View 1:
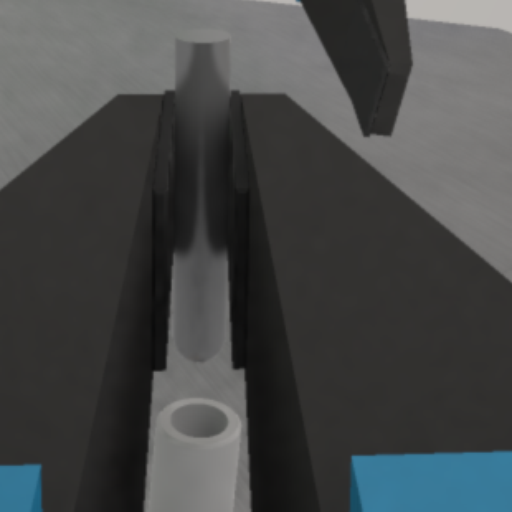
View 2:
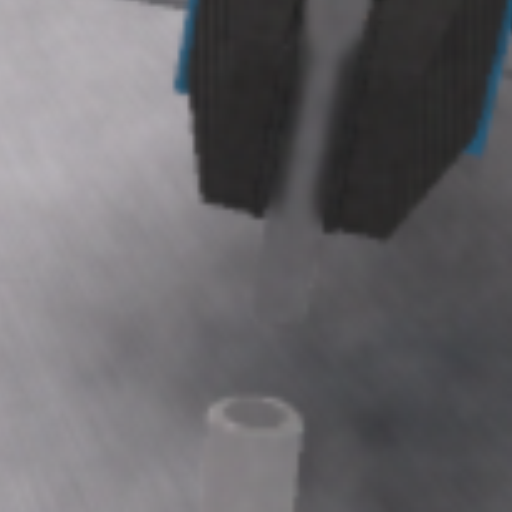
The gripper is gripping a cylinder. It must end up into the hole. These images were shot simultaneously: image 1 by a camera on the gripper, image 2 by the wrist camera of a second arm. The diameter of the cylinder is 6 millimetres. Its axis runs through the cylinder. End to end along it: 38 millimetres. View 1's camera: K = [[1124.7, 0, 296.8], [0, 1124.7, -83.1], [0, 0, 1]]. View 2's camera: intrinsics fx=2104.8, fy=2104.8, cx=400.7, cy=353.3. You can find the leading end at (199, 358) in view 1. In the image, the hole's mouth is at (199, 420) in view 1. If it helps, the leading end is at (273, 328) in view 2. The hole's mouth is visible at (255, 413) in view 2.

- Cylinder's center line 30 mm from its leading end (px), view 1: (202, 102)
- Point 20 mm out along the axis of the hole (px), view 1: (215, 257)
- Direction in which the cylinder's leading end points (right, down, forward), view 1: [-0.02, 0.99, 0.15]
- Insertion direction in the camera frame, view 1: [-0.10, 0.99, 0.14]
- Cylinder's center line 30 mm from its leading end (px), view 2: (329, 47)
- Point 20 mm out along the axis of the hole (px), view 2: (275, 231)
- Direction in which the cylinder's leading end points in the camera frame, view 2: [-0.20, 0.91, 0.37]
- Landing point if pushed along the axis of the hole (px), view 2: (265, 406)
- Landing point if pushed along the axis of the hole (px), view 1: (192, 430)

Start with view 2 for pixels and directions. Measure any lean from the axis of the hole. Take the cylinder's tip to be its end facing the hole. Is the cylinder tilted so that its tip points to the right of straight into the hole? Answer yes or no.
no

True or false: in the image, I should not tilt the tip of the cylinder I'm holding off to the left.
True

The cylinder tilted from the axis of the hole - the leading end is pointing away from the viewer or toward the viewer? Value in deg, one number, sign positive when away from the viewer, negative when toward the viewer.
0

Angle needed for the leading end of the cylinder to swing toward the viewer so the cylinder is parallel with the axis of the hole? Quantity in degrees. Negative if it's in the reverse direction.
0

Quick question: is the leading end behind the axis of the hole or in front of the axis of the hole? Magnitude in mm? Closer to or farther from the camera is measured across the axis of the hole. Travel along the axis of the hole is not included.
Behind, 2 mm

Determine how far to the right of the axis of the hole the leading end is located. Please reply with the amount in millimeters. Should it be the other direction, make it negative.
+1

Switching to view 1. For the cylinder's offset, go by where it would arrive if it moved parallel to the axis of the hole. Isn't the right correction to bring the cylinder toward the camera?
No
